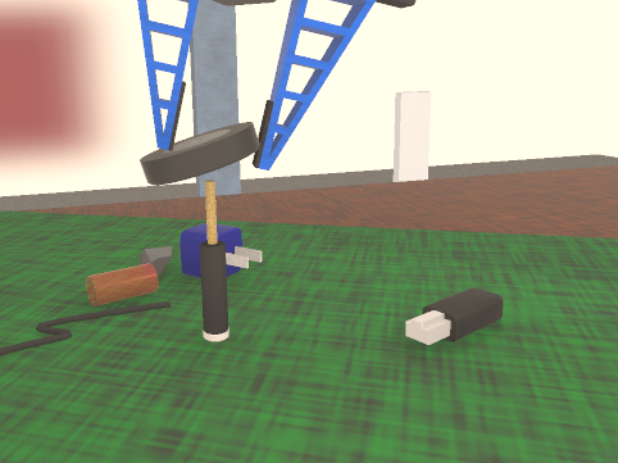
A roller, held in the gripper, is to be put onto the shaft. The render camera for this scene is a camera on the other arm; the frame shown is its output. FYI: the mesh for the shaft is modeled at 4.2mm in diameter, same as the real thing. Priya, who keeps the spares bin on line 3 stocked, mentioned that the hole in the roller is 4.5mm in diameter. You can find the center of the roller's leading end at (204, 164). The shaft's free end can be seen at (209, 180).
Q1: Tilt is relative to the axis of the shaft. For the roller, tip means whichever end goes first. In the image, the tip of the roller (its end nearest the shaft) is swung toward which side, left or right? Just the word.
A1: right
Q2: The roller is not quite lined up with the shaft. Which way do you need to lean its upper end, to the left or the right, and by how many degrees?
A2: To the right, 16°
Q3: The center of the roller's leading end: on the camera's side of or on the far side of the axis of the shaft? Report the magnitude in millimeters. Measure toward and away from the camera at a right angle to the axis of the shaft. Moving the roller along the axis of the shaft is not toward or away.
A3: Can't tell exactly from this view: probably between 4.0 mm to the camera's side and 9.0 mm to the far side. A closer look or another angle would help.
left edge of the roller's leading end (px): (148, 182)
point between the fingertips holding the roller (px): (213, 157)
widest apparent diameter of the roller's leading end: 118 px
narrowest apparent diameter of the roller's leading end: 17 px
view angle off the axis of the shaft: 80 degrees
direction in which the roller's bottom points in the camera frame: [0.31, 0.93, 0.21]
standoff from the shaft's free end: 6.8 mm
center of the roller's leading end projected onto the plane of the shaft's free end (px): (204, 180)
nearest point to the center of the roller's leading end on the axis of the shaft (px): (209, 164)
